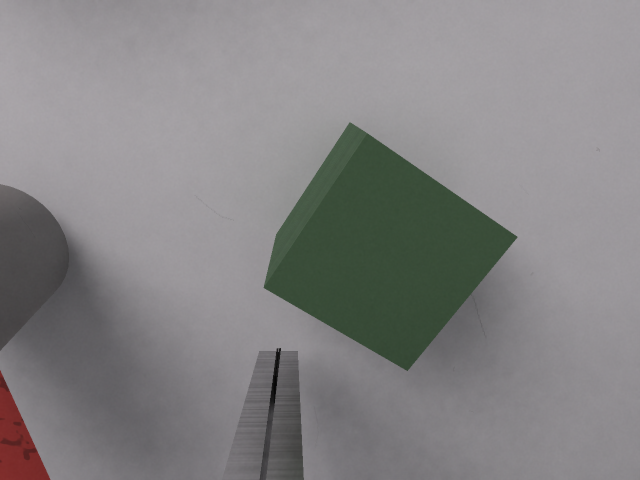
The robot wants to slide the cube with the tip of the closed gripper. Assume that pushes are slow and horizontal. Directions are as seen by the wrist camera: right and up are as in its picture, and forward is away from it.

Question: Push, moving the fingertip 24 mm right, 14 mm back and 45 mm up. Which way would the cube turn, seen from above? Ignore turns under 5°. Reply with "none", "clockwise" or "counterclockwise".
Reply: clockwise
